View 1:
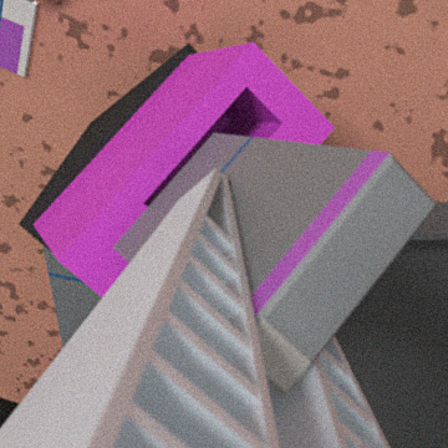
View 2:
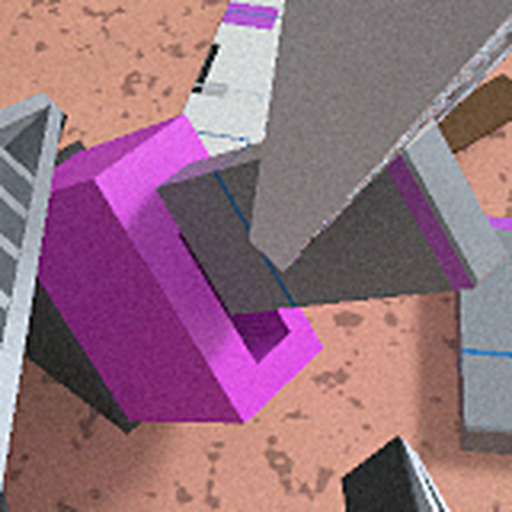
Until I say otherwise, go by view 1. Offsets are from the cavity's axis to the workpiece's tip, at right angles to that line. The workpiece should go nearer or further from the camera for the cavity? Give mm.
Further, 5 mm.
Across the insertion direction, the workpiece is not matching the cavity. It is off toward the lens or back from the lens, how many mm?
Toward the lens, 5 mm.
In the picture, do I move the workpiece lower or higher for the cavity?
Move it higher in the picture.
